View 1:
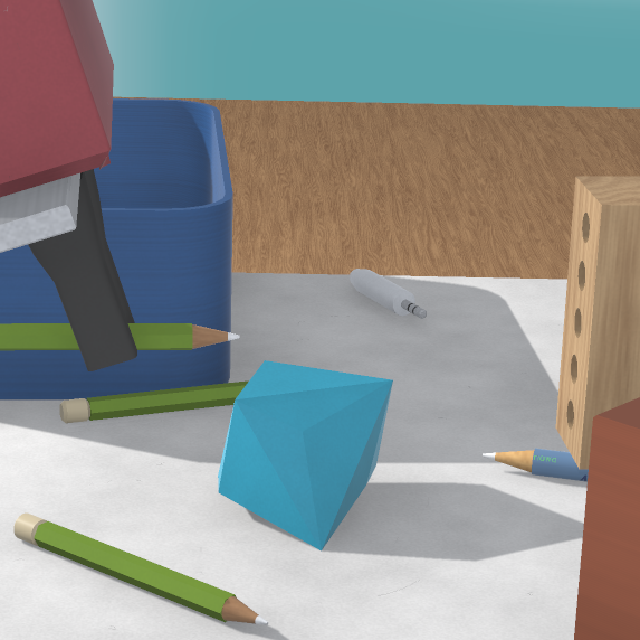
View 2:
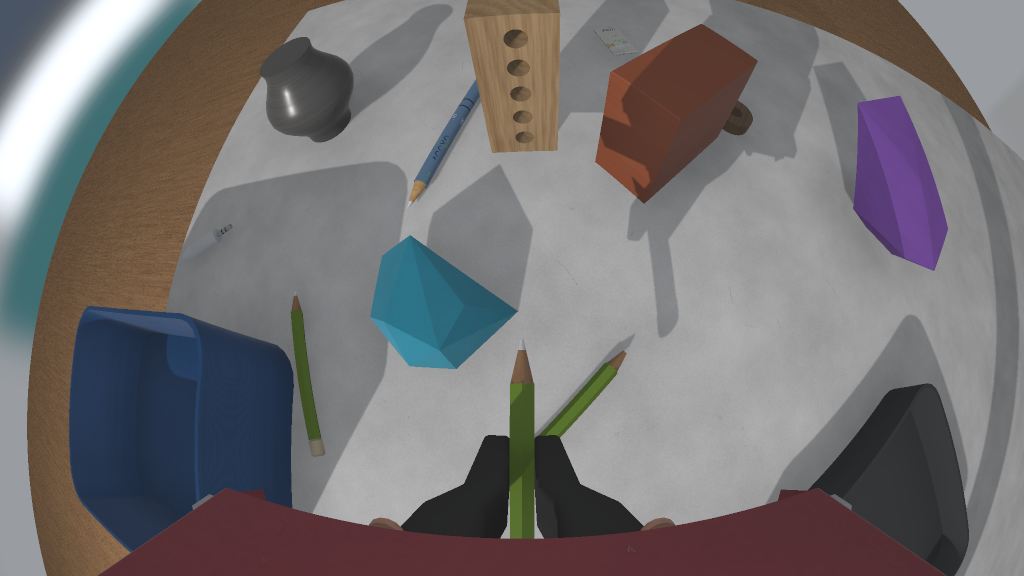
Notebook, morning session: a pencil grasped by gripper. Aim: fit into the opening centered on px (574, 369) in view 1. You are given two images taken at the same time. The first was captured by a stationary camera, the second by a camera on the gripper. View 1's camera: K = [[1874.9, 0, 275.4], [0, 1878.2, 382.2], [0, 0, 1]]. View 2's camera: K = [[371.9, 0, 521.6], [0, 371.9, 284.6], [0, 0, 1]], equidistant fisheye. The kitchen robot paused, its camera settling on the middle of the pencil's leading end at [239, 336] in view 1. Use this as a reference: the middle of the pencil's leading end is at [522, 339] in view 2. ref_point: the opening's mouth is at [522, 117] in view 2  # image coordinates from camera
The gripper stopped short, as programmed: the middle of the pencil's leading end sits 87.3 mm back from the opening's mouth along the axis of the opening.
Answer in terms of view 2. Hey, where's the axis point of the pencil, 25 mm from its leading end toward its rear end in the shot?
[522, 432]

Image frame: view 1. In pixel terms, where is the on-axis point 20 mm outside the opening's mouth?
[498, 369]

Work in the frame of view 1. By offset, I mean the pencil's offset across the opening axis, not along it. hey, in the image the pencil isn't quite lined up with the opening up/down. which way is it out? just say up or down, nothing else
up

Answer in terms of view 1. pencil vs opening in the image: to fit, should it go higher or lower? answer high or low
low

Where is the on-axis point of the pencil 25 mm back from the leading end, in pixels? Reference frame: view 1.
[141, 336]

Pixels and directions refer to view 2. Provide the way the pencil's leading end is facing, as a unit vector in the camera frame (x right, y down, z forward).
[0.00, -0.95, 0.31]

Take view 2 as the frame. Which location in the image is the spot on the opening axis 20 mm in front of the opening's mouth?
[522, 156]

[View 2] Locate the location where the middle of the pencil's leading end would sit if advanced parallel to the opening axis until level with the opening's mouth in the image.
[522, 100]

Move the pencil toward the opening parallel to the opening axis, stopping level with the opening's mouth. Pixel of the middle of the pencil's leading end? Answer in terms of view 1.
[577, 335]

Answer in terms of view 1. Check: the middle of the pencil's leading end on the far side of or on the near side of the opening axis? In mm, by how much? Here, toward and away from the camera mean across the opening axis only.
3.3 mm to the near side

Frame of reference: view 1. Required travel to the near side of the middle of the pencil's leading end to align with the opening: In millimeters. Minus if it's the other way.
-3.3

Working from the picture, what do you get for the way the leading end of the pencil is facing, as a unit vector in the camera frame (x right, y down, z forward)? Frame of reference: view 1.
[1.00, 0.00, 0.08]

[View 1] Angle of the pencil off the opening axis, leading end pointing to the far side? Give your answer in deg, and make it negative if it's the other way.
0.0
